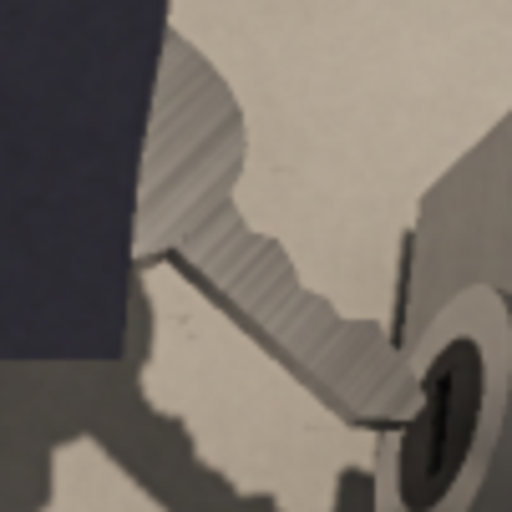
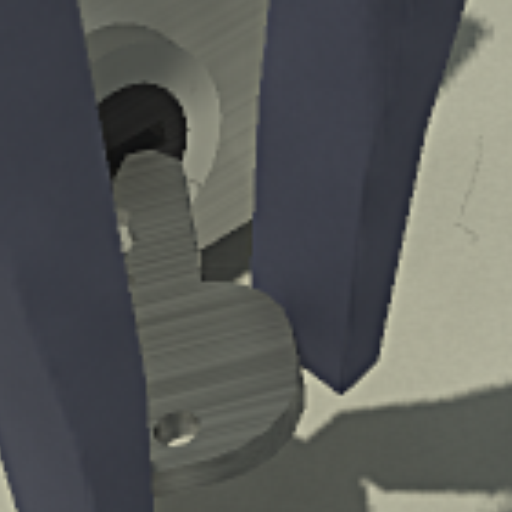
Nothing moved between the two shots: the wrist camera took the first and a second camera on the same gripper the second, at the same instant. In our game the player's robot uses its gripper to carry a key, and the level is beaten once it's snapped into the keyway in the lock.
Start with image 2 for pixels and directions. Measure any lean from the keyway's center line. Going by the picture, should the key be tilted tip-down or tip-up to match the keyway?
tip-down
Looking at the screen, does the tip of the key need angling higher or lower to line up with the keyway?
Lower
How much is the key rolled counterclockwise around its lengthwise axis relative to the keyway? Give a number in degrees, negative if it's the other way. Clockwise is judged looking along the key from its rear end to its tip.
3
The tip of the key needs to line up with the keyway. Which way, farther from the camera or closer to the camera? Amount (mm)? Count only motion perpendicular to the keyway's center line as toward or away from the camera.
0 mm
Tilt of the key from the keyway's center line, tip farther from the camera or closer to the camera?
farther
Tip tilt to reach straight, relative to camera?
16° toward the camera.
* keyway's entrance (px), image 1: [439, 425]
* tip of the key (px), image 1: [412, 416]
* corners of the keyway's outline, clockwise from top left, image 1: [436, 381], [453, 368], [442, 470], [425, 482]
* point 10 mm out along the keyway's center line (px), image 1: [317, 388]
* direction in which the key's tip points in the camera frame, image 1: [0.74, 0.68, -0.06]
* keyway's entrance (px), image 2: [129, 151]
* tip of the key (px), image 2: [141, 160]
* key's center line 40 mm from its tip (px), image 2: [182, 448]
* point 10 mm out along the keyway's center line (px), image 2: [187, 193]
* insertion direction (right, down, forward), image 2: [-0.58, -0.56, 0.59]
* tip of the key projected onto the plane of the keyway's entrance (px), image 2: [128, 151]
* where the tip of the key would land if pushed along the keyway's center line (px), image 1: [439, 424]
